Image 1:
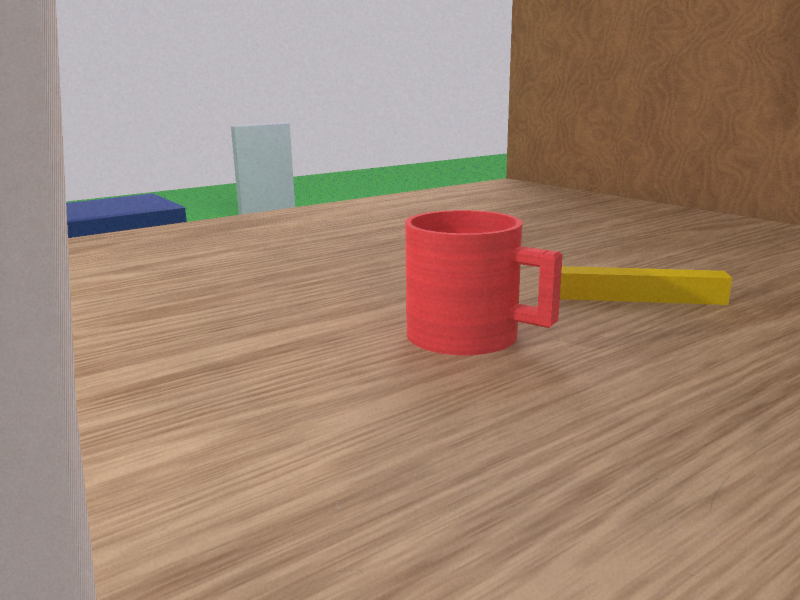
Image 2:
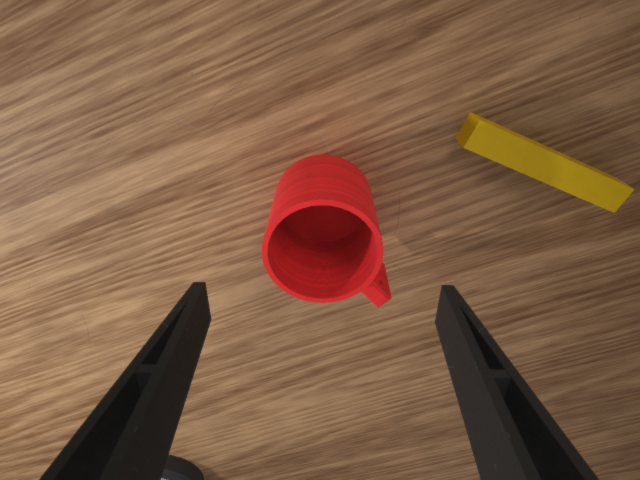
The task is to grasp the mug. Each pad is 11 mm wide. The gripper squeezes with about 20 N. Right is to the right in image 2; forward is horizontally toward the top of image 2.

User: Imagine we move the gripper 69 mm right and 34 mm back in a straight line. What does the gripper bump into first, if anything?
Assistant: Nothing
